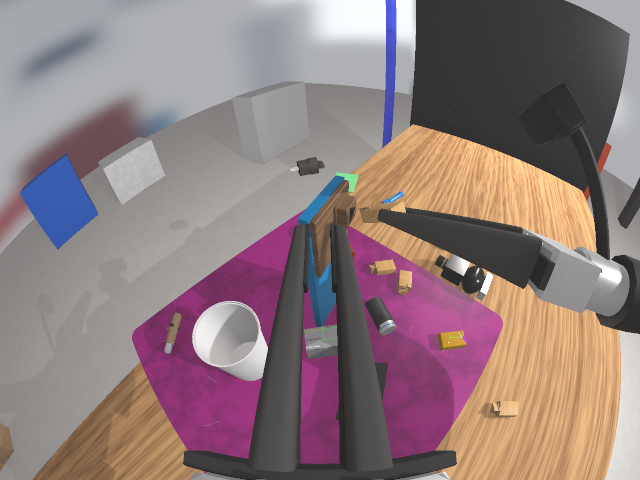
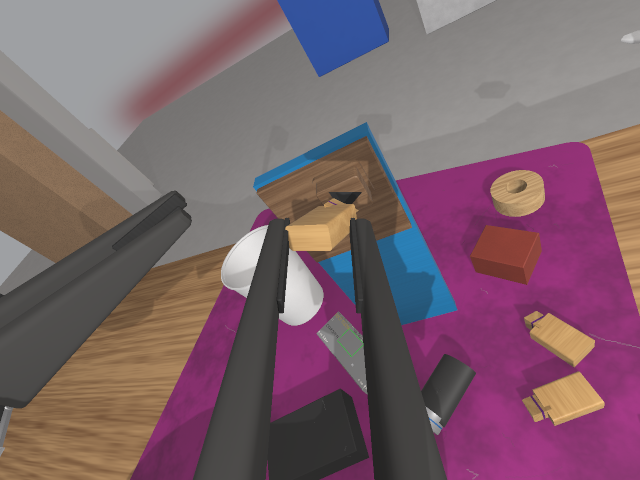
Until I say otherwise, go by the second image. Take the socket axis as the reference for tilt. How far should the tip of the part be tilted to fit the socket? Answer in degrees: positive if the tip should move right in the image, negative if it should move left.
-23.6°
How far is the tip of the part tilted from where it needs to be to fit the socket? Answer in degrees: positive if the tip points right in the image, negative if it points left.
+23.6°
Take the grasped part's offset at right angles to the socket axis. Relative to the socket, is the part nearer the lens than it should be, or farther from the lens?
Nearer
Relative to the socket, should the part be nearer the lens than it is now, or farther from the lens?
Farther
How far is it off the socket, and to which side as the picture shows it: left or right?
0.8 mm to the left
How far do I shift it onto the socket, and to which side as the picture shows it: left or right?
0.8 mm to the right
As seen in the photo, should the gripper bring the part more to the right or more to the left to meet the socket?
It should bring it more to the right.
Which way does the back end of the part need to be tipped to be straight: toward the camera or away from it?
The back end needs to be tipped away from the camera.
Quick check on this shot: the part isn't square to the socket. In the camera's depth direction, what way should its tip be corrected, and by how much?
Toward the camera, 24.6°
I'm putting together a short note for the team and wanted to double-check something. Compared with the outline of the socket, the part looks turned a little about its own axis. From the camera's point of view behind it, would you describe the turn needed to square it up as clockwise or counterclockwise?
Counterclockwise
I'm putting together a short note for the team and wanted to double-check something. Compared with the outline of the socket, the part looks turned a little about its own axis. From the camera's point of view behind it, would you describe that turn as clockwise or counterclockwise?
Clockwise
